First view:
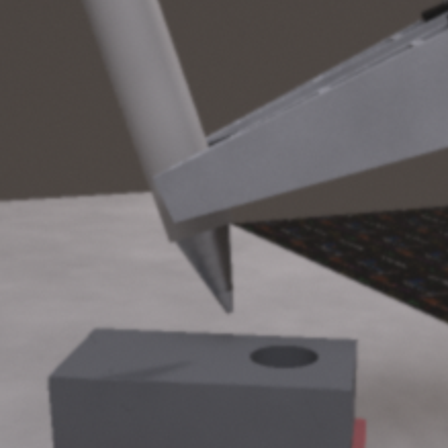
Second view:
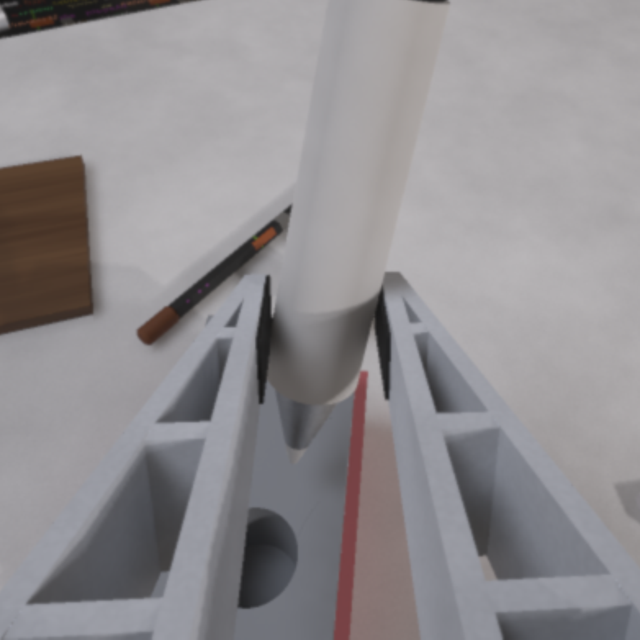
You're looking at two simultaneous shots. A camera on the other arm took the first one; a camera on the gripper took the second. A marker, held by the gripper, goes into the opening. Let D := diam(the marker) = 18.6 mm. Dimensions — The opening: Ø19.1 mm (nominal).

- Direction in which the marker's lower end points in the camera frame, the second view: [-0.20, 0.90, 0.39]
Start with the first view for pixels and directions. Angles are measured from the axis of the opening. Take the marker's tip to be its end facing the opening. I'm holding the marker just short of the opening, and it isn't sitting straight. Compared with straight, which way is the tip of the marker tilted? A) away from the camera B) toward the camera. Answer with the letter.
B
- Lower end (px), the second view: (293, 460)
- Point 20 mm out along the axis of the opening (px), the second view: (244, 517)
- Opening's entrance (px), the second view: (251, 555)
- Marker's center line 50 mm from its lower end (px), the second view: (335, 255)
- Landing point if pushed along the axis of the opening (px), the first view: (230, 346)
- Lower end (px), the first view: (230, 312)
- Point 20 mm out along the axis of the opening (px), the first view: (284, 286)
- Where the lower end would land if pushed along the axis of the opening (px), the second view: (294, 480)
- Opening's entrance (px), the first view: (284, 356)
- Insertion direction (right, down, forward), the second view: [-0.06, 0.72, 0.69]
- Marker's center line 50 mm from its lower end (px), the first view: (168, 138)
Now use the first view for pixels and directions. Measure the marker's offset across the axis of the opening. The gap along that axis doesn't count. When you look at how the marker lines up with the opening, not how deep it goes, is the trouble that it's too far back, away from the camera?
Yes
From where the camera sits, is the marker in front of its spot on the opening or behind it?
behind
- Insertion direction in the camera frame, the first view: [-0.03, 0.94, 0.34]
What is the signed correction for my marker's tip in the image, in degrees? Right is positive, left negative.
-19.0°
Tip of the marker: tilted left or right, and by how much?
Right by 19.0°
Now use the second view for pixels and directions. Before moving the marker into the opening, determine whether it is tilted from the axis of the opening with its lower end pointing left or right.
Left
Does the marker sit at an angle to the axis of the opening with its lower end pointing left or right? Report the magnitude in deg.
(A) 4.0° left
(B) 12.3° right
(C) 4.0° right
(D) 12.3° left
D
